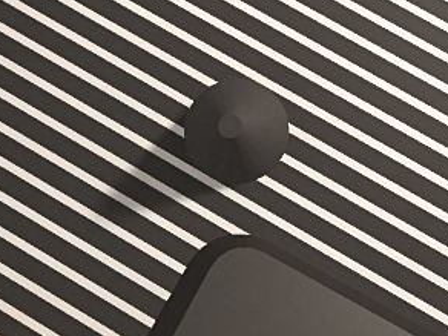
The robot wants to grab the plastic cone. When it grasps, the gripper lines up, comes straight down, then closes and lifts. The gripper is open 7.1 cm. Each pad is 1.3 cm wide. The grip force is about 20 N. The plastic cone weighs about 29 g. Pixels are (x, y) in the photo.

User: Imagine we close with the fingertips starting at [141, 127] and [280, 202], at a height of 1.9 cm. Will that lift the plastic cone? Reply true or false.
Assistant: false
